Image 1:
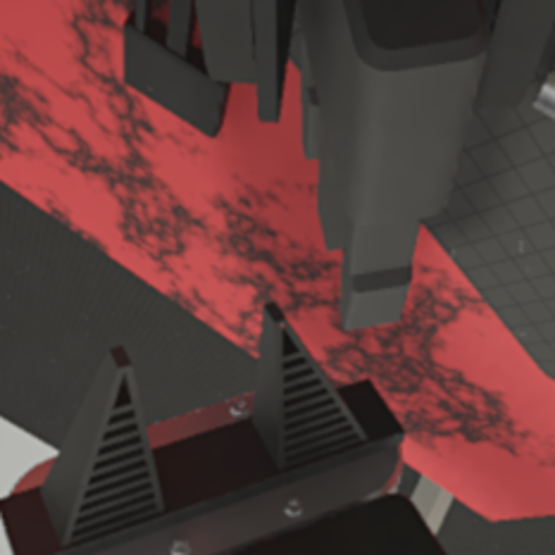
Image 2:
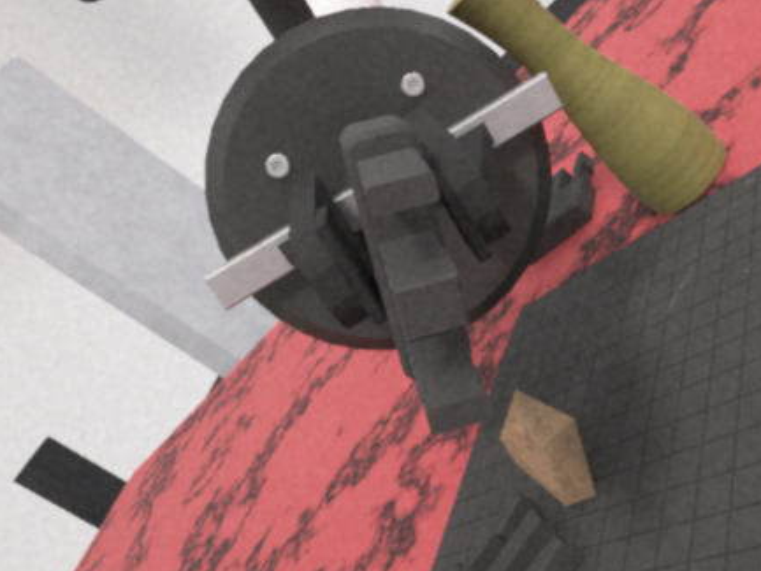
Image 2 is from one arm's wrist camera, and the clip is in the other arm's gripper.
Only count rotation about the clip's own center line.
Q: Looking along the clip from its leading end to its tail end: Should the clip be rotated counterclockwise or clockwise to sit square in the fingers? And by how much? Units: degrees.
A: 17° counterclockwise
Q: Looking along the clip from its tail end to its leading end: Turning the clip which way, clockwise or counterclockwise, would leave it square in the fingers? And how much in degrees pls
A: 17° clockwise
